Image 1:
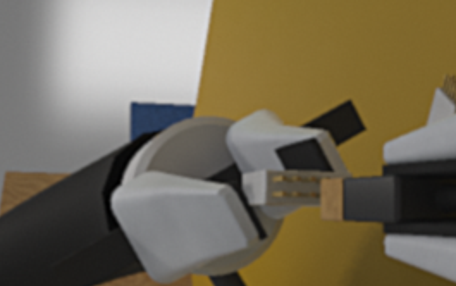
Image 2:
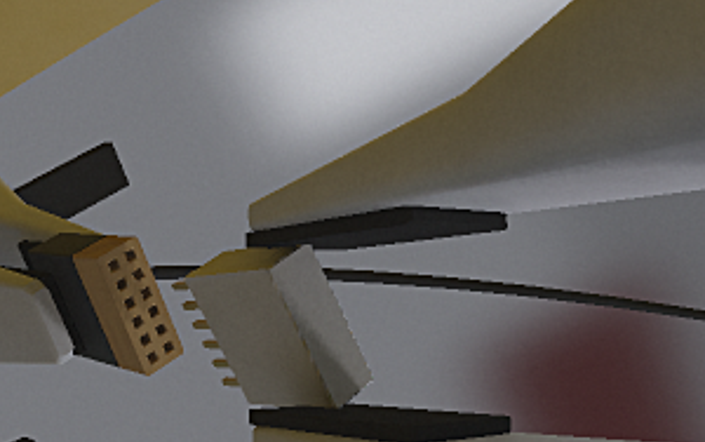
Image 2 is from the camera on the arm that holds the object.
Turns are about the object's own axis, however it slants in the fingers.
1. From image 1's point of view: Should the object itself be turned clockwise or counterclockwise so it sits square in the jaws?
Counterclockwise
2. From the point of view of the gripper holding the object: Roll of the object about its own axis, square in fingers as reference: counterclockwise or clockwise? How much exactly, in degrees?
30.4 degrees counterclockwise
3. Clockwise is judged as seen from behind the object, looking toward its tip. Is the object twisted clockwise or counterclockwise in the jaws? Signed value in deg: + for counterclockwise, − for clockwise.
30.4
